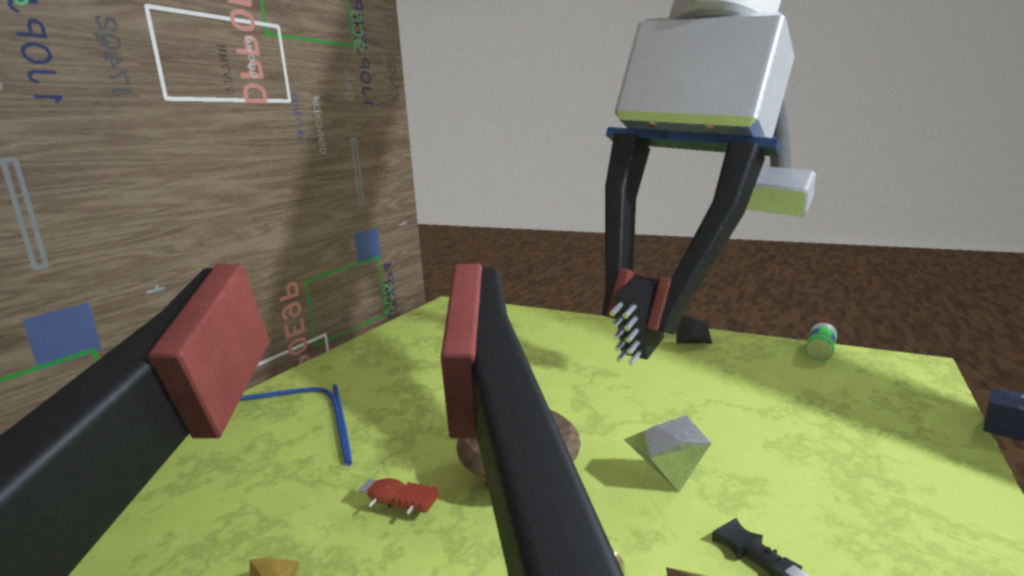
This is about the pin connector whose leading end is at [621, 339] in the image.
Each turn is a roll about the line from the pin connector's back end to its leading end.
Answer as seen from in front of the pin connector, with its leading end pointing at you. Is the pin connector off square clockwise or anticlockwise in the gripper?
anticlockwise
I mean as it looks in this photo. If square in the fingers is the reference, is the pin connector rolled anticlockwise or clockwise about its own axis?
anticlockwise
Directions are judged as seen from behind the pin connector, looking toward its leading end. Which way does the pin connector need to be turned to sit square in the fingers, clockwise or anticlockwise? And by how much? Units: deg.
6 degrees anticlockwise
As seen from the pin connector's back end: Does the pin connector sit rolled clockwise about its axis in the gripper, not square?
yes
